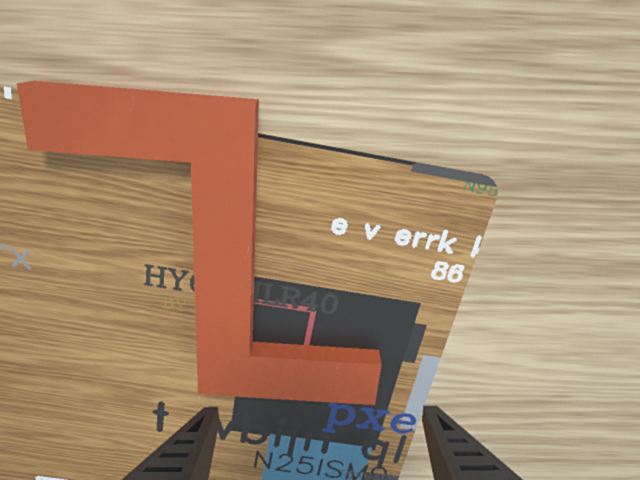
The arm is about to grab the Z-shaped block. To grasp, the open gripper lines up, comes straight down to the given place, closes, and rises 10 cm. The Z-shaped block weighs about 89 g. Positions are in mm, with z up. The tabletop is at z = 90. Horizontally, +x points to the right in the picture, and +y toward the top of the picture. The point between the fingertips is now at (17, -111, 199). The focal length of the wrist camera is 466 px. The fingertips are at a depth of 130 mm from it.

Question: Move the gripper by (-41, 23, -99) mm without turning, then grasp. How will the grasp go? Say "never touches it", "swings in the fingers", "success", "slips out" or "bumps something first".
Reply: success

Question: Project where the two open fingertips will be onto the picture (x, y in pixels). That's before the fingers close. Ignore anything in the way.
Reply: (166, 213) and (291, 213)
